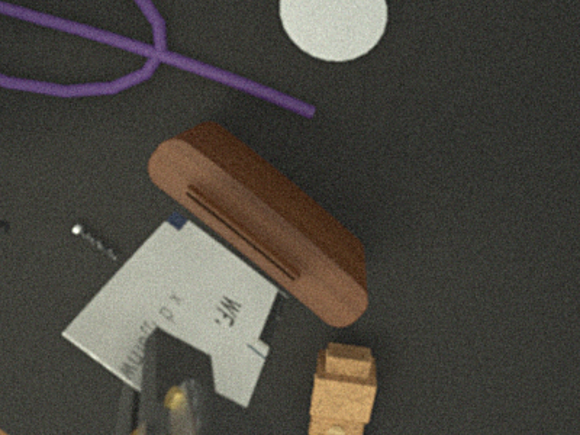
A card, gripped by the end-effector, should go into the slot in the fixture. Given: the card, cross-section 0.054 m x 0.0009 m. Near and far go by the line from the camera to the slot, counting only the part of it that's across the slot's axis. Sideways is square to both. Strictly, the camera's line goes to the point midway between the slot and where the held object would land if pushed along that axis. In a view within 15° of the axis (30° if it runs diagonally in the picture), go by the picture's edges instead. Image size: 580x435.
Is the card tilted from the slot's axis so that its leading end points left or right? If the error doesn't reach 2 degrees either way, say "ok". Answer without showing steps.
ok
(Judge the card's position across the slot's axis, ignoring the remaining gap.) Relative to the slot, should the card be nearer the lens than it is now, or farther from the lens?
Nearer
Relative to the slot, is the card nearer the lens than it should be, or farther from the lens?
Farther
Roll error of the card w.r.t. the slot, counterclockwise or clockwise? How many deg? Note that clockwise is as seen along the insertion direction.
1 degree counterclockwise
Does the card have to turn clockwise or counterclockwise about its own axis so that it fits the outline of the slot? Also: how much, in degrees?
1 degree clockwise
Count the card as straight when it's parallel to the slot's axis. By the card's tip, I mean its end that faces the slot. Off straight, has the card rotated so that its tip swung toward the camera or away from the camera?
Toward the camera
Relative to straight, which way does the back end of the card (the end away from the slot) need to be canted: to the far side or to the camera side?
Camera side
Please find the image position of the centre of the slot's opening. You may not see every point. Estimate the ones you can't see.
[241, 236]
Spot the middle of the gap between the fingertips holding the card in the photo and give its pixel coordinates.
[168, 360]
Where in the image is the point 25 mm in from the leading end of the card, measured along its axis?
[213, 284]
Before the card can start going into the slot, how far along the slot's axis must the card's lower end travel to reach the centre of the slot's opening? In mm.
8 mm
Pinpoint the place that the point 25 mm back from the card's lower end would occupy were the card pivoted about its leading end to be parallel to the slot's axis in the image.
[218, 278]
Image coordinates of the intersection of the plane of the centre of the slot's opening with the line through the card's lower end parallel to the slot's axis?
[235, 247]
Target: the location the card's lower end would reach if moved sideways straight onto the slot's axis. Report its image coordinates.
[237, 242]
